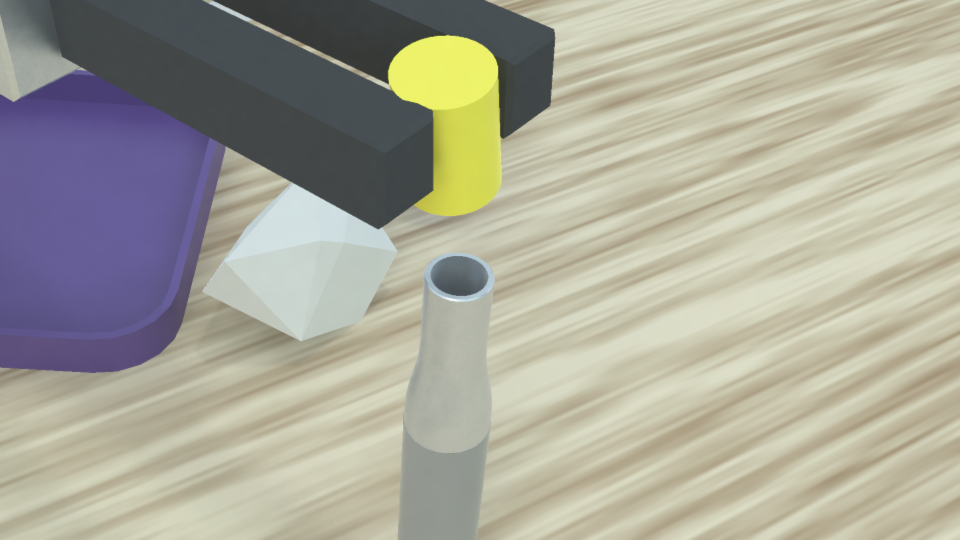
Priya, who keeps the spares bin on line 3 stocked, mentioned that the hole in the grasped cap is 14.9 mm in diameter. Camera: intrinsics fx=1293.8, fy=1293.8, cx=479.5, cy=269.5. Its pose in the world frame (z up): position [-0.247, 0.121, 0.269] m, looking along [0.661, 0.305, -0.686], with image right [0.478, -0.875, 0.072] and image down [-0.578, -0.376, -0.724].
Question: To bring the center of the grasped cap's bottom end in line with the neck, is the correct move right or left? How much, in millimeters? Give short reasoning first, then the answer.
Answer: Bottom at [451, 179], neck at [459, 275]
Gap along the axis ≈ 25.6 mm
Pushed straight on, it lands at [443, 285]
Its miss has a component of 14.9 px left
Scale that way ≈ 5.31 px/mm
Offset = 14.9 / 5.31 = 2.8 mm
So: right, 2.8 mm

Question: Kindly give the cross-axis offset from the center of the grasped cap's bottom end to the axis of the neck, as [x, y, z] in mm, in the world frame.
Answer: [3.9, -1.2, 0.0]

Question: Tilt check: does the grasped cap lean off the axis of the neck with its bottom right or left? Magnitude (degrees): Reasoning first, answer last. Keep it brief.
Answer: Bottom at [451, 179]
20 mm back along its center line: [444, 94]
If it were straight, that would be at [458, 85]
The difference has a component of 12.8 px left
At about 6.15 px/mm, that's 12.8 / 6.15 = 2.1 mm
Its back end leans asin(2.1 / 20) = 6° that way, so its bottom points right
So: right, 6 degrees

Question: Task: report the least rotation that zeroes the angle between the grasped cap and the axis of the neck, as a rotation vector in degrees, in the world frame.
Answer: [2, 9, 0]

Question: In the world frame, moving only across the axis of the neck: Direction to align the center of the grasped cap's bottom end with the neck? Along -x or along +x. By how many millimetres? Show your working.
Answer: Move right ≈ 2.8 mm, along [0.44, -0.90, 0.00]
Move to the far side ≈ 2.9 mm, along [0.90, 0.44, 0.00]
x: 2.8 × 0.44 + 2.9 × 0.9 = 3.8 mm
So: +x, 3.8 mm

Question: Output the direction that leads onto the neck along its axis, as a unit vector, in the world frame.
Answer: [0.00, 0.00, -1.00]

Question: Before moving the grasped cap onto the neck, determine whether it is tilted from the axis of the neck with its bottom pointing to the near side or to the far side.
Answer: far side

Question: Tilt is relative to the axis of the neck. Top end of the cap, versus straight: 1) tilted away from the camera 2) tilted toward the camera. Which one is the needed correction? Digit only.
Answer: 1

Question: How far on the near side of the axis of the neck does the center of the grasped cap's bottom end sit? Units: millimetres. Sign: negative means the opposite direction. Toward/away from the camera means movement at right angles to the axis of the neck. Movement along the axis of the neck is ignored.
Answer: 2.9

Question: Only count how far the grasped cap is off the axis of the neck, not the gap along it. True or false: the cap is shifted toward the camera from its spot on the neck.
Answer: True
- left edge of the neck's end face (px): [424, 272]
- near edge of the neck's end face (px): [457, 300]
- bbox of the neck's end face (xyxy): [424, 251, 494, 300]
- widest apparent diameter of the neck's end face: 71 px
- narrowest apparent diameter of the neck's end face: 49 px
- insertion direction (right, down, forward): [-0.07, 0.72, 0.69]
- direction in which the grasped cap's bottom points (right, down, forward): [0.04, 0.64, 0.77]
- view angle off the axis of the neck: 46 degrees
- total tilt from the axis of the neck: 9 degrees
